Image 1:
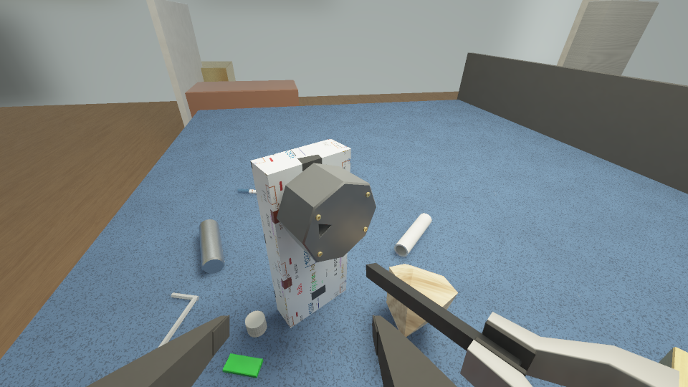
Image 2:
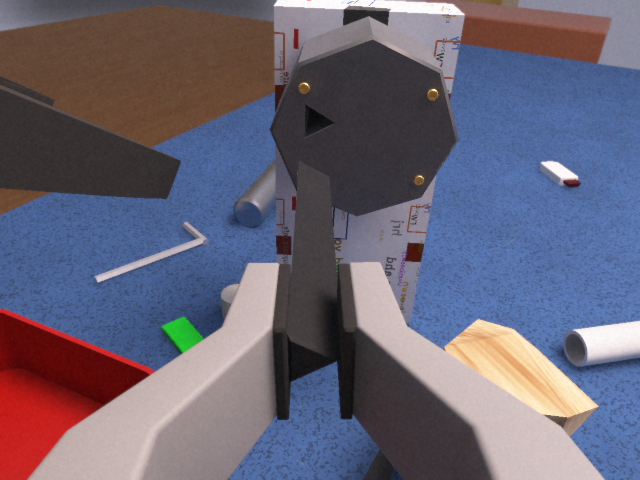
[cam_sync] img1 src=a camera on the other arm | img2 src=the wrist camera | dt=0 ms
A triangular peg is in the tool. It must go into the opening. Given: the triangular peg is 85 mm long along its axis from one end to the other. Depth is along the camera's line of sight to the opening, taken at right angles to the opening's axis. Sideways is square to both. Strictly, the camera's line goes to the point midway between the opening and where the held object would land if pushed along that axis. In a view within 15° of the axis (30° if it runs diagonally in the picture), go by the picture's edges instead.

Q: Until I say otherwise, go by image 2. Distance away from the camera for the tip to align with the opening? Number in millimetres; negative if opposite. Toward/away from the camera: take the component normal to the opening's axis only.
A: -0.4
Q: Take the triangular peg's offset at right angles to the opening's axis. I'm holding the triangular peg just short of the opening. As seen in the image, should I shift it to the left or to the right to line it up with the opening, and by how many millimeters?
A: To the left, 0.6 mm
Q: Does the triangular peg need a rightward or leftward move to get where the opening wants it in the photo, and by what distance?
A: Leftward, 0.6 mm
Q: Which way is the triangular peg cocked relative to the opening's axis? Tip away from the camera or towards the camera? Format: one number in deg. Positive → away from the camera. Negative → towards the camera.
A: 5
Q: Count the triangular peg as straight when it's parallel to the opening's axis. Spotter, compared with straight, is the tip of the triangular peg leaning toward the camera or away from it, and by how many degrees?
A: Away from the camera, 5°
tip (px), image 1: (368, 267)
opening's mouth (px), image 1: (323, 229)
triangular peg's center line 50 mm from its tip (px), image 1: (441, 318)
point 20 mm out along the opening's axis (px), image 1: (340, 243)
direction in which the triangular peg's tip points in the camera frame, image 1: [-0.68, -0.34, 0.66]
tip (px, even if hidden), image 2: (309, 176)
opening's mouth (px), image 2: (314, 122)
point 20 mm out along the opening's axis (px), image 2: (312, 141)
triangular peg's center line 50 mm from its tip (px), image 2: (308, 256)
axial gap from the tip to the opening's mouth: 47.6 mm
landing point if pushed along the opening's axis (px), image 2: (316, 123)
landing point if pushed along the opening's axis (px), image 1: (324, 229)
